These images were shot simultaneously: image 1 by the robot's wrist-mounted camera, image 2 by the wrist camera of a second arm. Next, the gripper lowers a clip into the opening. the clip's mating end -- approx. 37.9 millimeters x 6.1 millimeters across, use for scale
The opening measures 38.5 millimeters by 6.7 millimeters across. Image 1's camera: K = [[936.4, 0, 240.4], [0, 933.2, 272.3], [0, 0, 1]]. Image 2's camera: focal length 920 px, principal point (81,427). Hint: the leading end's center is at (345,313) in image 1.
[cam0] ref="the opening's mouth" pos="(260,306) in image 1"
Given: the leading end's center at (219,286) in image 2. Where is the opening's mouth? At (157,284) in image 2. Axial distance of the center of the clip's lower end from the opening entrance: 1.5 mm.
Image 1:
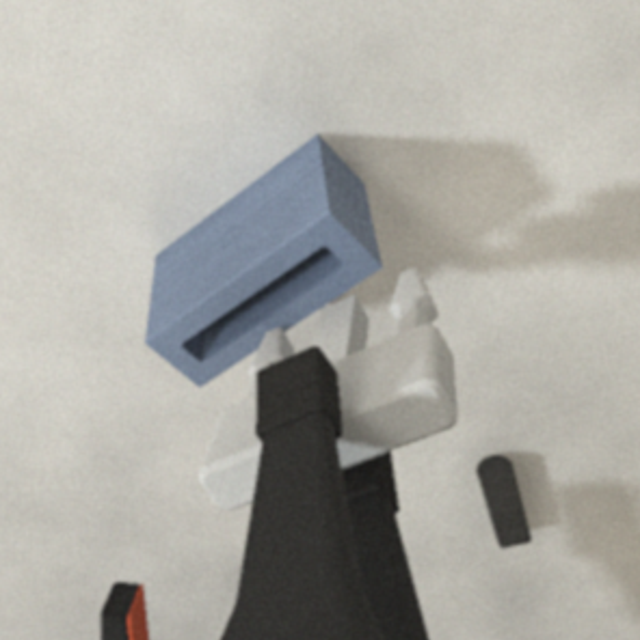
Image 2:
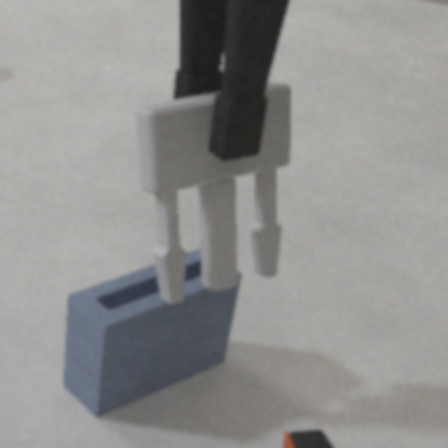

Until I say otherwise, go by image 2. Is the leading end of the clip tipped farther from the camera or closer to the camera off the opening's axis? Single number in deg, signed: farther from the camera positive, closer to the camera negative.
-13

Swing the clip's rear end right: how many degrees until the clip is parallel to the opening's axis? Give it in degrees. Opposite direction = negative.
11

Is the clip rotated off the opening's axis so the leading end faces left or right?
right

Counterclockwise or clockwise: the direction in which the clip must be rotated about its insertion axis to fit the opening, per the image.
counterclockwise

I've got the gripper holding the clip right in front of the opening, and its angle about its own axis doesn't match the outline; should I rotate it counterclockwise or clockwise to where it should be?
Rotate it 10° counterclockwise.

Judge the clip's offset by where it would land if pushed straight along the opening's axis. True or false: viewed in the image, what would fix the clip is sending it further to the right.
False
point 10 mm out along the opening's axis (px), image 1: (261,338)
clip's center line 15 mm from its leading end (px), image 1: (339,347)
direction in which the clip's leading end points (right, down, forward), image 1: [0.17, -0.38, 0.91]
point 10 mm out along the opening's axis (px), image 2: (161,252)
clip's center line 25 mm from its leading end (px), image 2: (217,195)
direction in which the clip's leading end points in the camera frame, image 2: [0.10, 0.88, 0.47]
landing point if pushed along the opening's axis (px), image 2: (219,291)
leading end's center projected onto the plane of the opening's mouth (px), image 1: (344,308)
